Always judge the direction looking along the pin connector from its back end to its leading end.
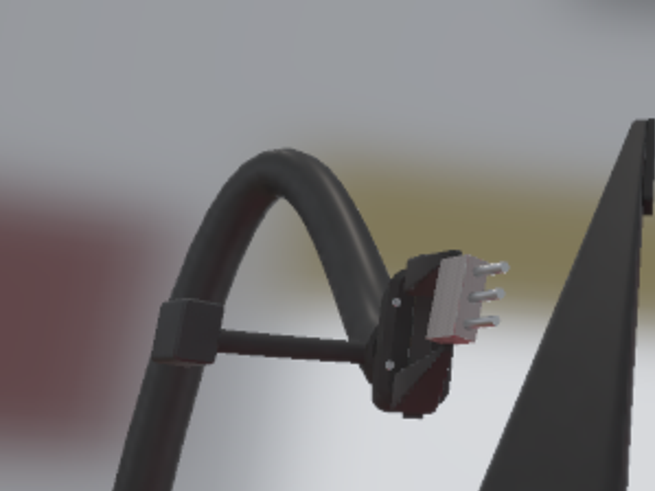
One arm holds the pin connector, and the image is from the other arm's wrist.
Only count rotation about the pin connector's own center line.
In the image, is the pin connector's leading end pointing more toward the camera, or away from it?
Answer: Toward
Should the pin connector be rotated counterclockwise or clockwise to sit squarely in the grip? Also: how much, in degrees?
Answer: 7 deg clockwise
